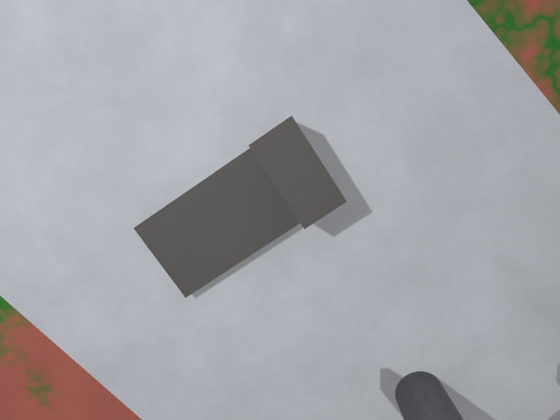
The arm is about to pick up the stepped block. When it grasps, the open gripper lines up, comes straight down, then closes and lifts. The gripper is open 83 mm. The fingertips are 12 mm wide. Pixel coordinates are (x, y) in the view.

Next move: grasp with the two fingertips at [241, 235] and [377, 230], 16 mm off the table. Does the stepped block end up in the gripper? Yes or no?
No
